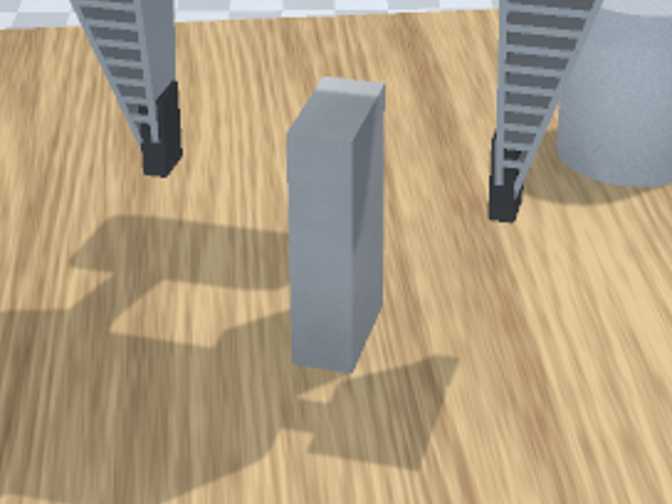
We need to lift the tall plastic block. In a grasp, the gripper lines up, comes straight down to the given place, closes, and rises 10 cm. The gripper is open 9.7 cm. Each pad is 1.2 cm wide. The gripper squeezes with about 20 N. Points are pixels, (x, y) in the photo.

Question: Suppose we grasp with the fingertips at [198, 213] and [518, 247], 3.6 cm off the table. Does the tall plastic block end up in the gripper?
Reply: Yes
